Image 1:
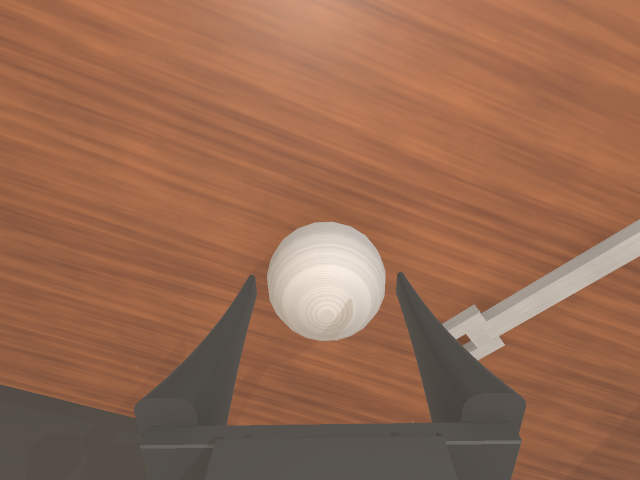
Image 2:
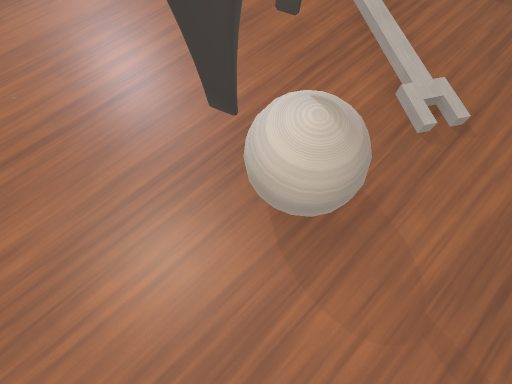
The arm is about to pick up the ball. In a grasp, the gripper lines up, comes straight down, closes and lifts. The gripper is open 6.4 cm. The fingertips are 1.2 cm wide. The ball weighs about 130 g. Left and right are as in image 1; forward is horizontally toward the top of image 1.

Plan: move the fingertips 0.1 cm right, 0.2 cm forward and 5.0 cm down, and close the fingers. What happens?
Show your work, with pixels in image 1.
Open fingertips: [270, 236] and [382, 234]
Their height above the table: 4.5 cm
Way in: clear.
The fingers overlap it by 1.4 cm from their tips.
They meet a corner or a slope.
That's too steep for friction to hold.
Answer: It slips out as the fingers close.
